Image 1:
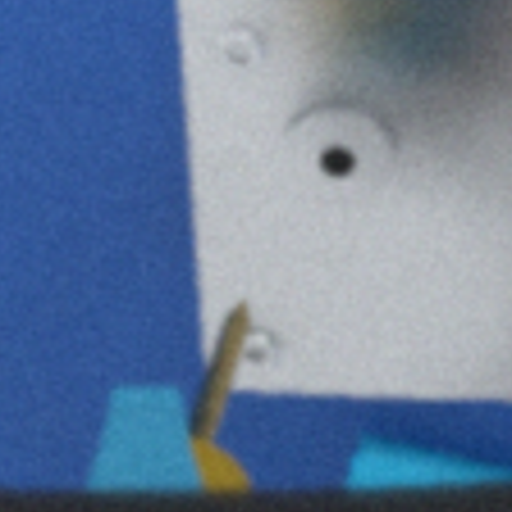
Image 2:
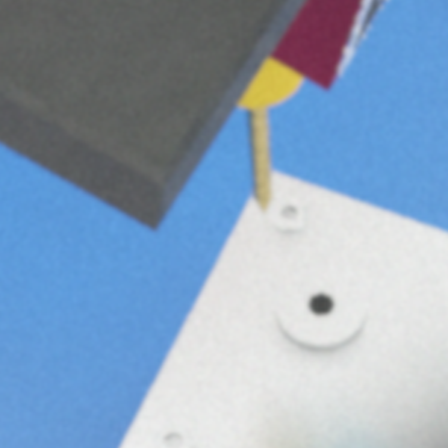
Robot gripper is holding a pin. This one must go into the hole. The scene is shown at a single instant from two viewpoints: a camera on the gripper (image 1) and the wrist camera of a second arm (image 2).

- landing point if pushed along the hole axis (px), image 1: x=282, y=185
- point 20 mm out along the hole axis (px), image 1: x=307, y=276
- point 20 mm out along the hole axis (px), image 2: x=319, y=208
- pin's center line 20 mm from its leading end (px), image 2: x=255, y=95
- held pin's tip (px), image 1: x=244, y=300
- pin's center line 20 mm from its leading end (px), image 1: x=194, y=449
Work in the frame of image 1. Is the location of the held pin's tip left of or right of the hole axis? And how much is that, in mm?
left, 4 mm
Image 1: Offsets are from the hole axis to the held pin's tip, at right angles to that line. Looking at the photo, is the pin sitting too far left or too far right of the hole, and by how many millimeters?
Too far left, 4 mm
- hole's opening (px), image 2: x=321, y=304
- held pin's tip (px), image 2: x=264, y=213
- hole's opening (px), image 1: x=337, y=162
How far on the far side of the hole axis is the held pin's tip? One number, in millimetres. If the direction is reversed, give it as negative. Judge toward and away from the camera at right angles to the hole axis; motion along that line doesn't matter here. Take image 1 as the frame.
4
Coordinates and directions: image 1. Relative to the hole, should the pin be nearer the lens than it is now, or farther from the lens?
Nearer
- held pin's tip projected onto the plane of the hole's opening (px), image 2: x=271, y=307
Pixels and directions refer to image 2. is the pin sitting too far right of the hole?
no
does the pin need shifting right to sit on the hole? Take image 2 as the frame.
yes
